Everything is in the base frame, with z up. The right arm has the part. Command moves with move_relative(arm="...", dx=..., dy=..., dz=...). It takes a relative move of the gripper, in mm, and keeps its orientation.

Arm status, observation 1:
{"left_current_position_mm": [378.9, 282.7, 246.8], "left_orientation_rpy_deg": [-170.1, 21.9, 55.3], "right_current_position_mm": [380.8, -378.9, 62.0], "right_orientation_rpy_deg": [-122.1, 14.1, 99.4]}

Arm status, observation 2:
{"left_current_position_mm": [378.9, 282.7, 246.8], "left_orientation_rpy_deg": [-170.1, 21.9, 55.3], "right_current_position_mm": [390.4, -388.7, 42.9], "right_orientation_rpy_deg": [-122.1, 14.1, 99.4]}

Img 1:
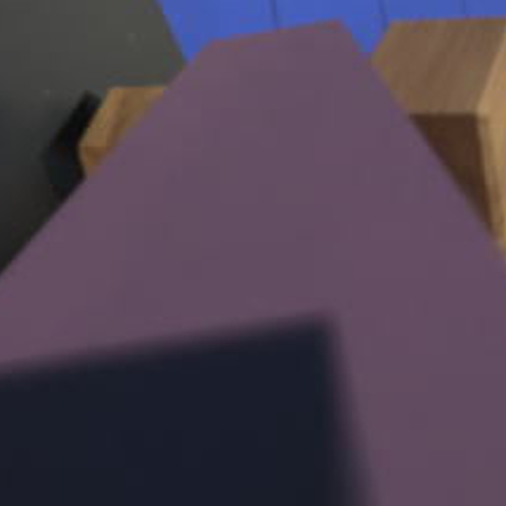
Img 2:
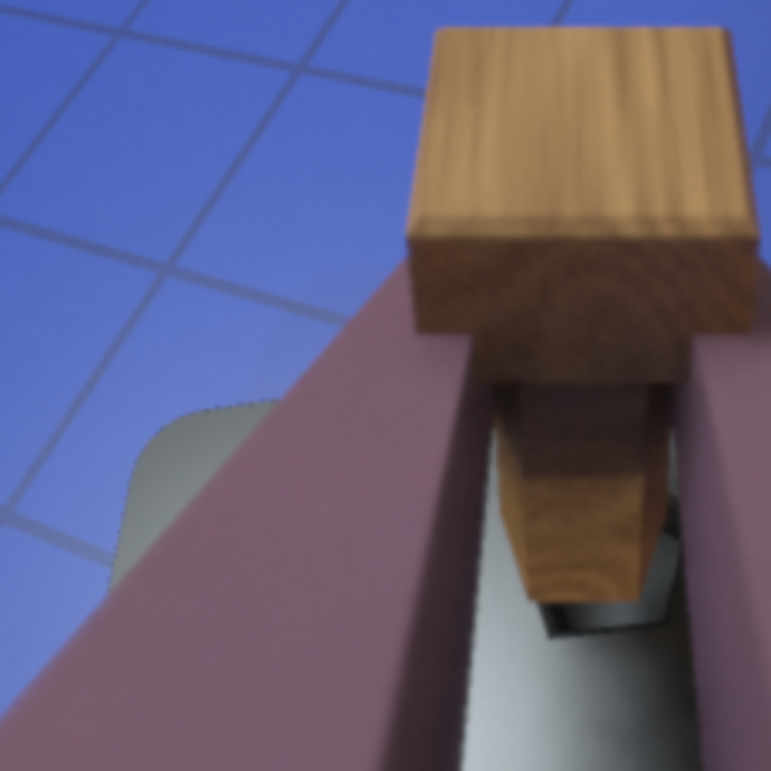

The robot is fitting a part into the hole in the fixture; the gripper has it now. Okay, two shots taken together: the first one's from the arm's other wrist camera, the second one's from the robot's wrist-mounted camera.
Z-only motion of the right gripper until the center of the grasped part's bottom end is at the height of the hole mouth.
move_relative(arm="right", dx=0.0, dy=0.0, dz=-3.4)

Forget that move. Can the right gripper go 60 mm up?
move_relative(arm="right", dx=0.0, dy=0.0, dz=60.0)

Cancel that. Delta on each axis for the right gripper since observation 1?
[9.6, -9.8, -19.1]

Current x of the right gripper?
390.4
